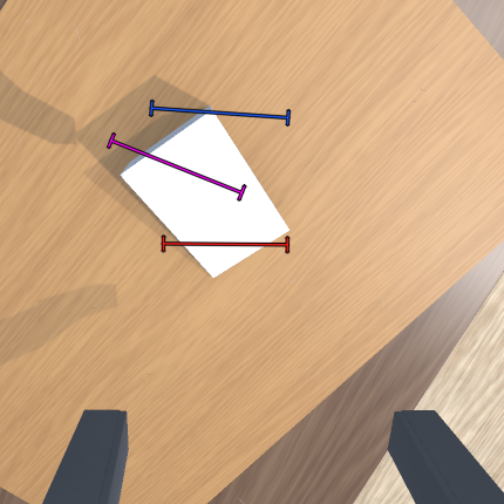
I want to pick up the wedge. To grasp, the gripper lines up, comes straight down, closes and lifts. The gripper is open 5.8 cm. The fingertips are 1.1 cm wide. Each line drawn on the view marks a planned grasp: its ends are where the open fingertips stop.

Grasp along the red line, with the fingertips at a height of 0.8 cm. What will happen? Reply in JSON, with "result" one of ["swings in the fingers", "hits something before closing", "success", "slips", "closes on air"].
{"result": "slips"}
